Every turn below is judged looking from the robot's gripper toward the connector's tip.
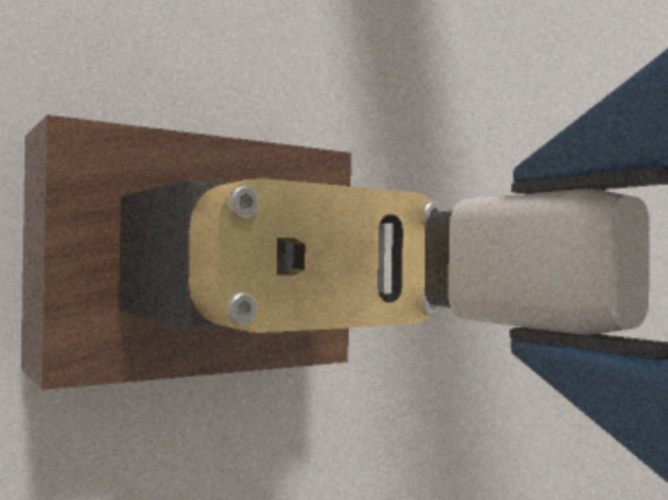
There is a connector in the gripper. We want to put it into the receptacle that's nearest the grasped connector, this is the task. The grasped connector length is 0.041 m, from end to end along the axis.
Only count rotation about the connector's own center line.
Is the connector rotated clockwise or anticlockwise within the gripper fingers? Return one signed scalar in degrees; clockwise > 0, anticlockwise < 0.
0.0
